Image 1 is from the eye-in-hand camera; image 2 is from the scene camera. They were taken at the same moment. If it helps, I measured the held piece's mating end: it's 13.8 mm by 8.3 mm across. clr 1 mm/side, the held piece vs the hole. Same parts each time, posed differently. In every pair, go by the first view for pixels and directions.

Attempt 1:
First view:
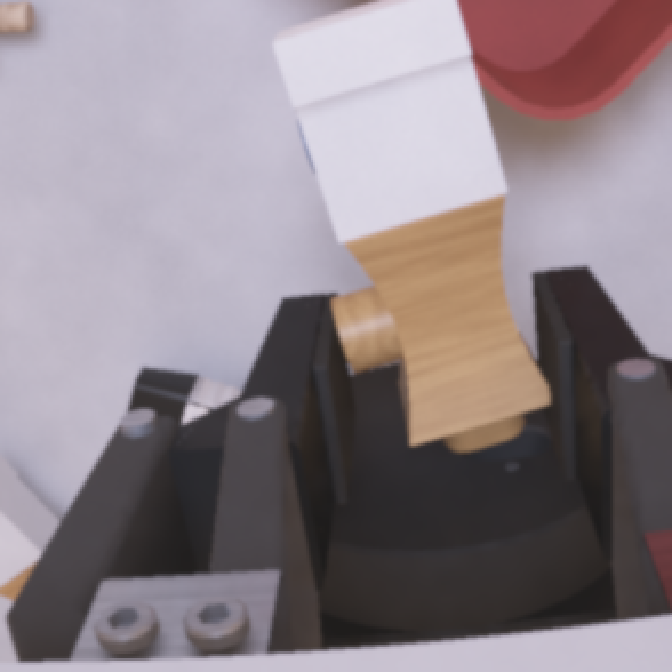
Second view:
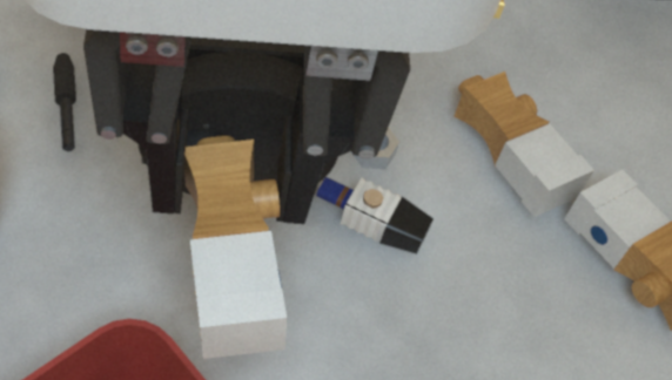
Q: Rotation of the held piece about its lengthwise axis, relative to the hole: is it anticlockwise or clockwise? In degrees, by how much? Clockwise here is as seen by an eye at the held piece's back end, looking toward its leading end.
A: anticlockwise, 4 degrees
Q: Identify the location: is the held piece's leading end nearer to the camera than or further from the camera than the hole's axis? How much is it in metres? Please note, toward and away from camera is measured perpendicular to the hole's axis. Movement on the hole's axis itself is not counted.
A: nearer, 0.006 m
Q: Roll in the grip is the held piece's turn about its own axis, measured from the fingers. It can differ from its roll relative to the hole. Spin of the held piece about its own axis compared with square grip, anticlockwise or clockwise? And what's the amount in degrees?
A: anticlockwise, 4 degrees
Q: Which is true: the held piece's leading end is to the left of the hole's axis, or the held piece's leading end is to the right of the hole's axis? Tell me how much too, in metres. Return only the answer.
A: left, 0.003 m
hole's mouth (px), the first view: (506, 442)
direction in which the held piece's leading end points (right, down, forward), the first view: [0.29, 0.88, 0.37]

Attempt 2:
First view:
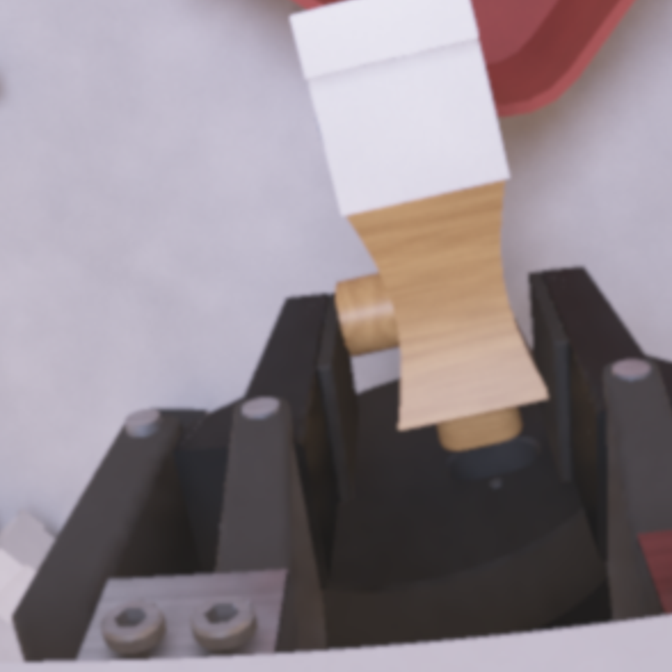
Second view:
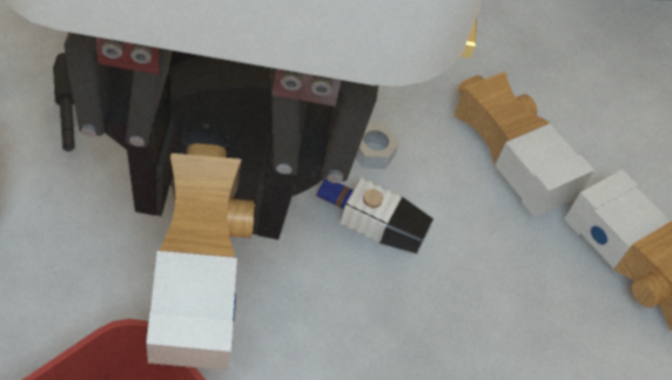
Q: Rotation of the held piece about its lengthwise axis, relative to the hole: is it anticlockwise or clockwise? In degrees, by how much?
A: 0 degrees
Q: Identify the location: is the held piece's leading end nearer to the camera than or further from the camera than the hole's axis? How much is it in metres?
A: nearer, 0.003 m
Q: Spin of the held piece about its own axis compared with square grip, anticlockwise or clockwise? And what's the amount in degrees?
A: clockwise, 1 degree
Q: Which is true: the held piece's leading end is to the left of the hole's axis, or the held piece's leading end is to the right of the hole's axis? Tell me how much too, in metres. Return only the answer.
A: left, 0.001 m
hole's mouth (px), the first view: (492, 457)
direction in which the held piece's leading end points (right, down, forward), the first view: [0.23, 0.94, 0.24]

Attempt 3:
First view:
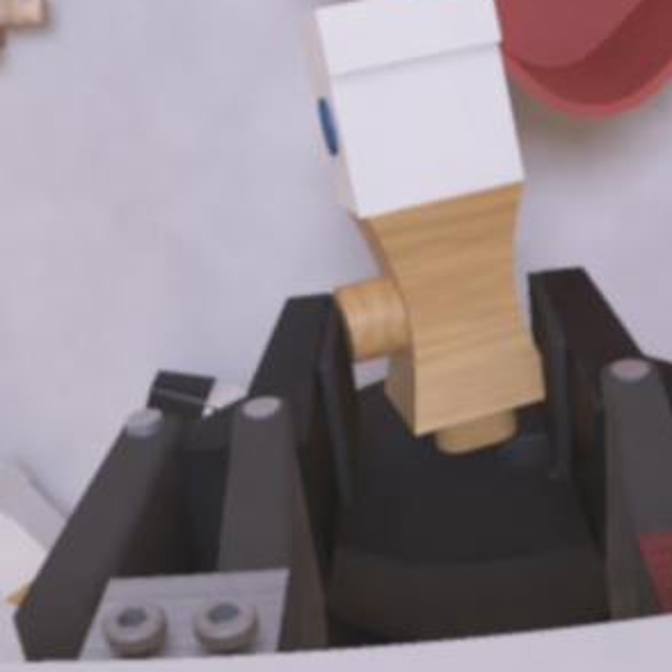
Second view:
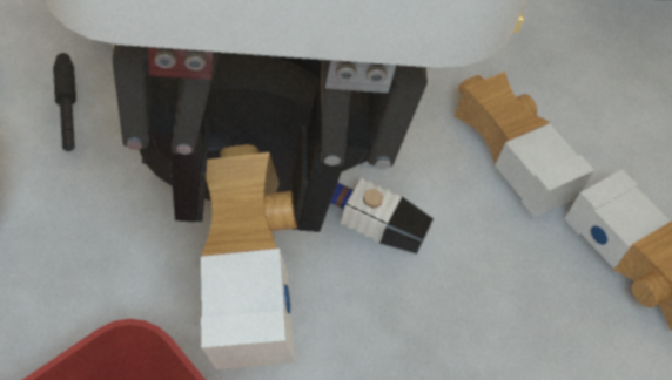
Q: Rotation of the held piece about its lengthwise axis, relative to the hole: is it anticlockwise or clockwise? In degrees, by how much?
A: anticlockwise, 14 degrees
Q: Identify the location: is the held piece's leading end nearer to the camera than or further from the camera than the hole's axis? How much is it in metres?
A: nearer, 0.002 m
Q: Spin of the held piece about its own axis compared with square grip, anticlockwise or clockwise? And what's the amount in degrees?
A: anticlockwise, 13 degrees
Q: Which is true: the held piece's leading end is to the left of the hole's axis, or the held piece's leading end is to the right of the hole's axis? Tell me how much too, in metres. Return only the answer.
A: left, 0.012 m
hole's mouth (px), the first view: (548, 449)
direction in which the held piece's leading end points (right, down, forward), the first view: [0.21, 0.94, 0.28]

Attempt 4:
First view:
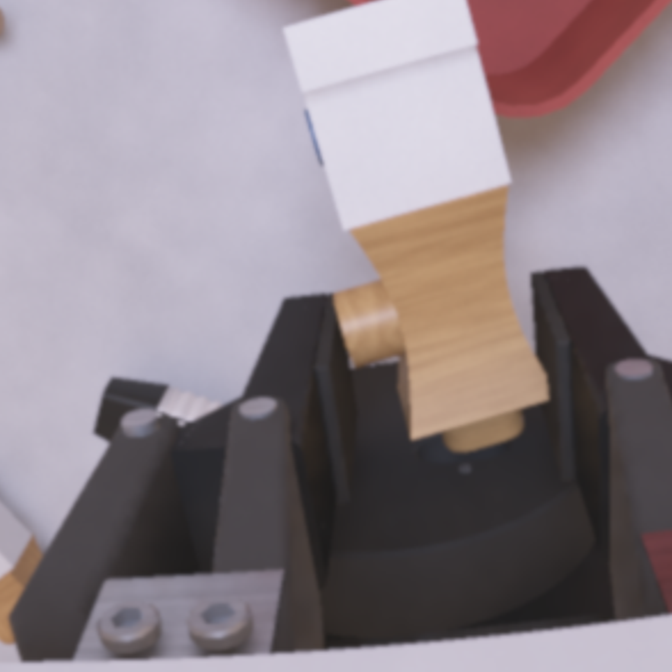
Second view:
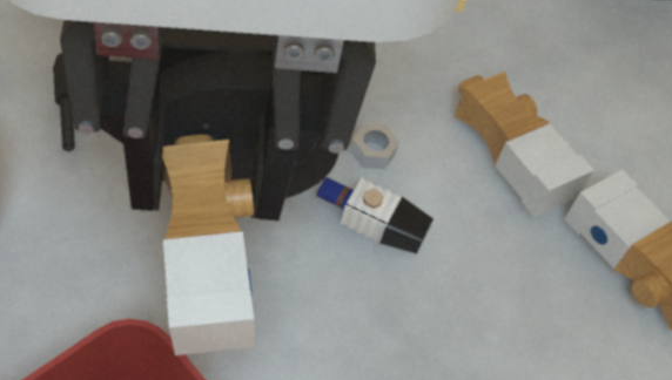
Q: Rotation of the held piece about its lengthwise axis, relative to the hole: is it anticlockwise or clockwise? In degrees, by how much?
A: anticlockwise, 6 degrees
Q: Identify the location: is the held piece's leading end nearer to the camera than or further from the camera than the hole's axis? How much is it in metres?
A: nearer, 0.002 m
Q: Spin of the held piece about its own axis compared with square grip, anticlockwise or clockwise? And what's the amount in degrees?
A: anticlockwise, 6 degrees
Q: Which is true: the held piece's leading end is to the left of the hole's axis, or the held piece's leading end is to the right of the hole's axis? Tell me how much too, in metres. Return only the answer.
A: right, 0.004 m
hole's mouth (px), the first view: (462, 444)
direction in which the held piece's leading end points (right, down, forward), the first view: [0.27, 0.91, 0.31]

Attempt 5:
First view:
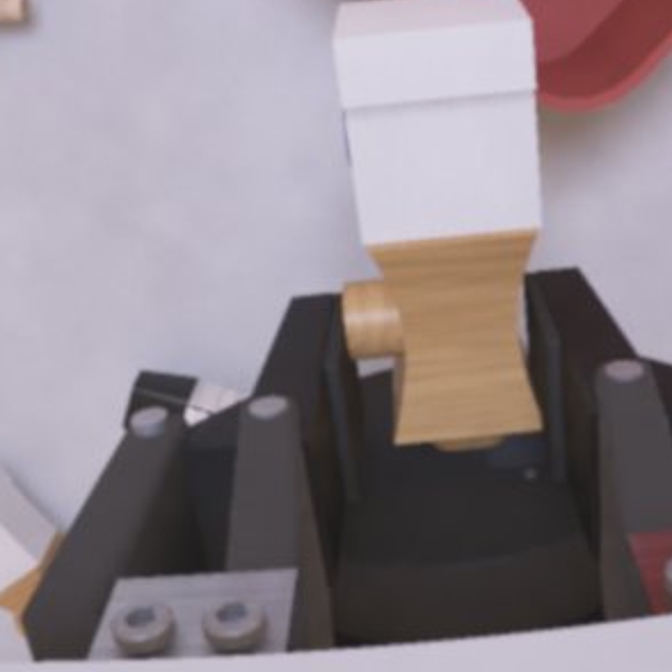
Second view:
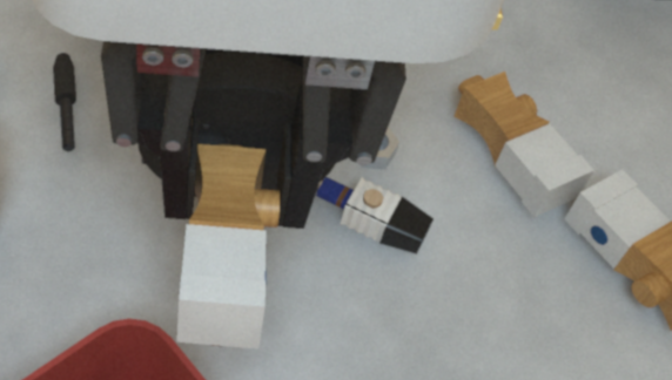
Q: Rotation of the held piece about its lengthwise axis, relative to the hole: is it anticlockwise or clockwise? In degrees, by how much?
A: 0 degrees
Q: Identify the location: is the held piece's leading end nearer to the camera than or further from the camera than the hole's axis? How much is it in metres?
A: further, 0.005 m
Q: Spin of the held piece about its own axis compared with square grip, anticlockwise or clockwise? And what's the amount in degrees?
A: 0 degrees
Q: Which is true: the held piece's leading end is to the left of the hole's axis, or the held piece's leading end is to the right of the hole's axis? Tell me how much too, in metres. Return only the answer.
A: left, 0.009 m
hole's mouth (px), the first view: (524, 448)
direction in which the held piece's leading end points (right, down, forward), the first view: [0.12, 0.85, 0.51]

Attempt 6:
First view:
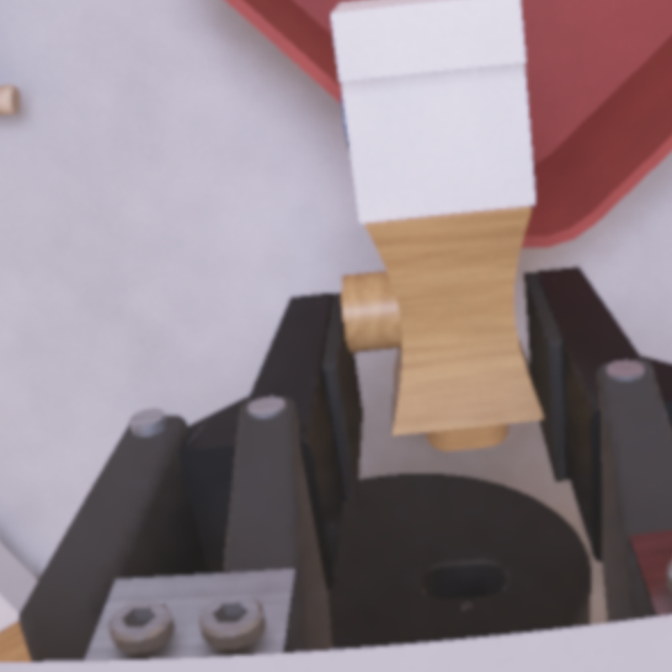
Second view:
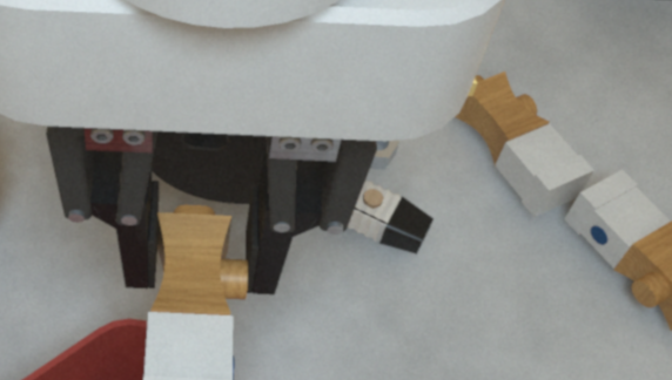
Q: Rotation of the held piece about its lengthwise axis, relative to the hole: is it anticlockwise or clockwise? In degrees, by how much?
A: 0 degrees
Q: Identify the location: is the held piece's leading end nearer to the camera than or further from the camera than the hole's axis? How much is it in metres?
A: nearer, 0.001 m
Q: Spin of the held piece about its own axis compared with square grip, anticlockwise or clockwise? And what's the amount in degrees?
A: 0 degrees
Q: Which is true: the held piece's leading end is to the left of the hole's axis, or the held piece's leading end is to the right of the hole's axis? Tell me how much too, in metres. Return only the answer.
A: right, 0.002 m
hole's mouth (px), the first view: (464, 578)
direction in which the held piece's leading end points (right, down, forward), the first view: [0.12, 0.91, 0.39]
